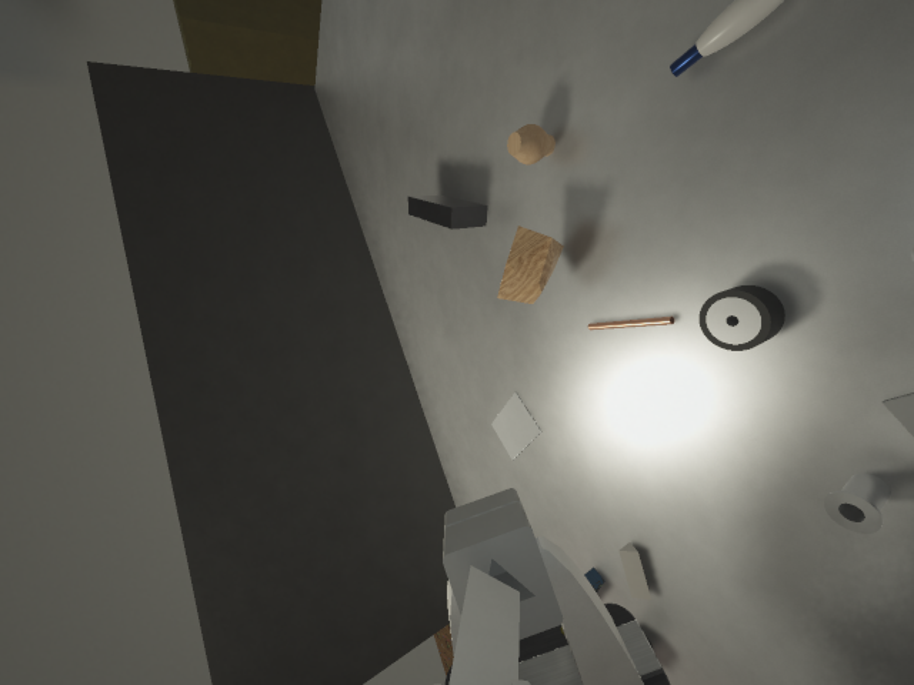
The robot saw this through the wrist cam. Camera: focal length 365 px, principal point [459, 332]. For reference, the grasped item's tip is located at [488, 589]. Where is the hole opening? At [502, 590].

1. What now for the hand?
Tilt the grasped item's back end 13° right and 11° towards the camera, pivoting on its leading end. Turn it 15° clockwise, as seen from its back end. Move the grasped item 5 mm right and 5 mm away from the camera. Then push it straight in.
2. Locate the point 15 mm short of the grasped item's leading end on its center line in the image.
[482, 637]
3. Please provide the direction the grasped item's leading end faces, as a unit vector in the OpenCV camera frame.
[0.18, -0.20, 0.96]
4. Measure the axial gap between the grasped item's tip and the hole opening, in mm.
6
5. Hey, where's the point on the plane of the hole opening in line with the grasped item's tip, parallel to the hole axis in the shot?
[486, 576]
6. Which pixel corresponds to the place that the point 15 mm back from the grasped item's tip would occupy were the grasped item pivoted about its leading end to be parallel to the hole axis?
[493, 627]
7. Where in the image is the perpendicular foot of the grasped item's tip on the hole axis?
[505, 604]
